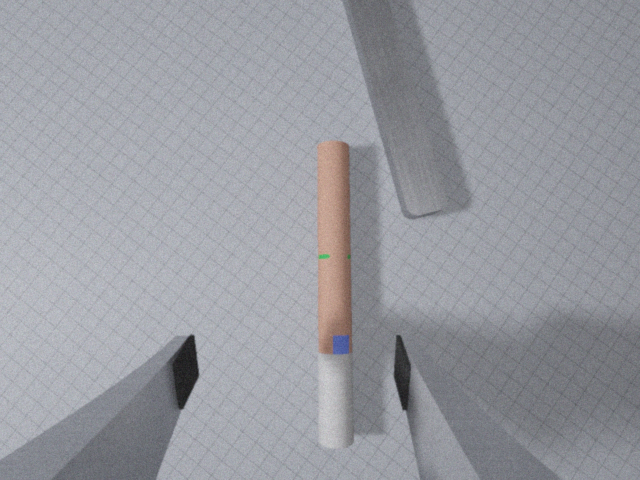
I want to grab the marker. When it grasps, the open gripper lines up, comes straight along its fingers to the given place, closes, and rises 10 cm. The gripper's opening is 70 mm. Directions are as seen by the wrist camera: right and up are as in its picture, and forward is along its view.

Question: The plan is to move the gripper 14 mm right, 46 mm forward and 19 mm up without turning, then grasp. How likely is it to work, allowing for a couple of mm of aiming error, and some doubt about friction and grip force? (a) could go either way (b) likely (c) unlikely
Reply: b

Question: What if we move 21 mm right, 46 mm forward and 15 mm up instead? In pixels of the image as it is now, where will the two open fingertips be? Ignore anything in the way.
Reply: (271, 293) and (419, 294)

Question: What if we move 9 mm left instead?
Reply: (171, 356) and (368, 356)
